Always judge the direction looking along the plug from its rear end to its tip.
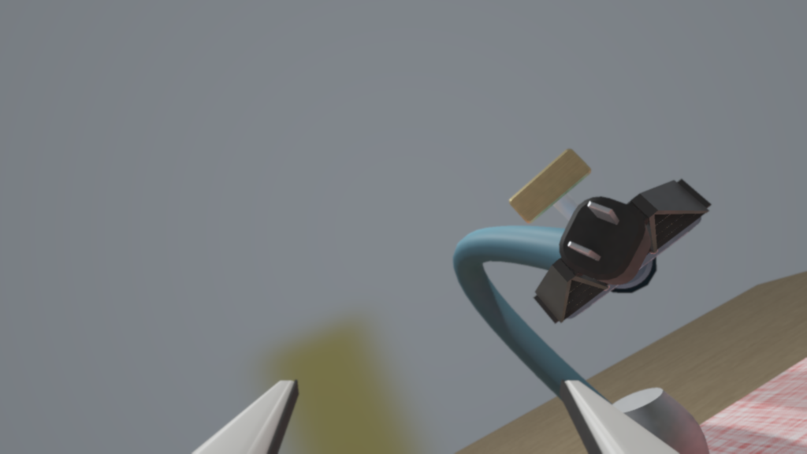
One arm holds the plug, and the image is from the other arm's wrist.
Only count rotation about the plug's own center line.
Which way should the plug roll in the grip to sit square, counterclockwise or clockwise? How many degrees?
24° counterclockwise
